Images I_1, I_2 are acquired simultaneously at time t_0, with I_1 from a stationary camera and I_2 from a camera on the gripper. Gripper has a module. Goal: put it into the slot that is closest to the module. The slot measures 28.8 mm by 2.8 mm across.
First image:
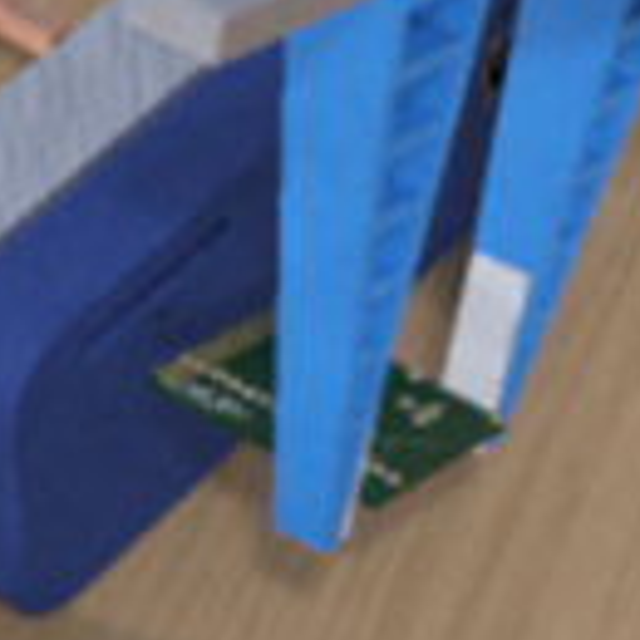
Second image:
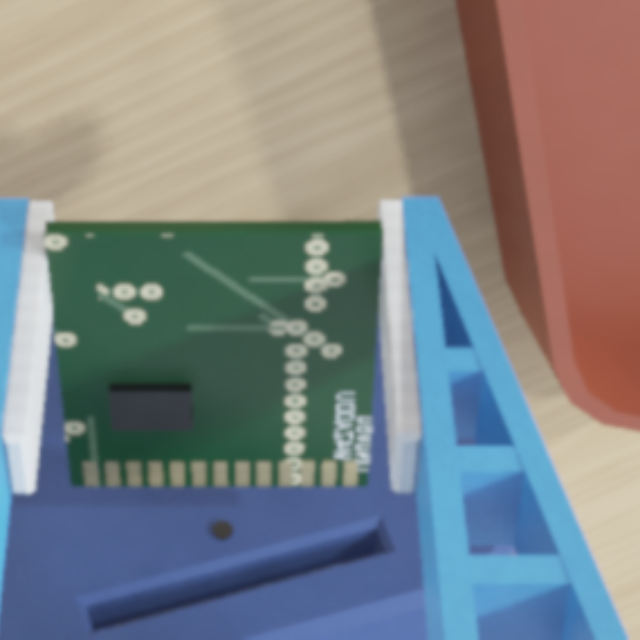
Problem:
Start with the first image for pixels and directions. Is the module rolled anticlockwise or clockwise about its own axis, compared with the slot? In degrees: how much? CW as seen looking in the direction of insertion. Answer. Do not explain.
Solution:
clockwise, 17°

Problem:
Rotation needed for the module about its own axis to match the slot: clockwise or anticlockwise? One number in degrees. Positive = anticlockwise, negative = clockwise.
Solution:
17

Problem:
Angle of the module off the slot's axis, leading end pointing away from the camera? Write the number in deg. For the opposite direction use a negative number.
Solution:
0

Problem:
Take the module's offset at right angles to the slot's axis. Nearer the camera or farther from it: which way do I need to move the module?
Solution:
Nearer the camera.

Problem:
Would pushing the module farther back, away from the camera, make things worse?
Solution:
Yes

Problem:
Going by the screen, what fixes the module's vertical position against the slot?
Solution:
Bring it higher

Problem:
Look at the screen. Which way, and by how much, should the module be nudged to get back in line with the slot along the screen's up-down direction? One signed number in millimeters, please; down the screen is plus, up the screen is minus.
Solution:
-3 mm
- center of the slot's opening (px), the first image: [161, 284]
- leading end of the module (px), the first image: [213, 341]
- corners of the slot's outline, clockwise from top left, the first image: [85, 342], [234, 211], [234, 228], [86, 358]
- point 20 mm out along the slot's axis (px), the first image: [293, 354]
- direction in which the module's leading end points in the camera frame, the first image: [-0.79, -0.46, 0.41]
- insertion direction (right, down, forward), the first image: [-0.79, -0.46, 0.41]
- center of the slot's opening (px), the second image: [237, 574]
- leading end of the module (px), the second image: [219, 480]
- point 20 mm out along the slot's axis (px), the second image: [236, 443]
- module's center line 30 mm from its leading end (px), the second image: [214, 262]
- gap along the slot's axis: 8 mm
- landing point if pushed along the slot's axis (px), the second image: [220, 529]
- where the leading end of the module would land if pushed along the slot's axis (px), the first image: [163, 315]
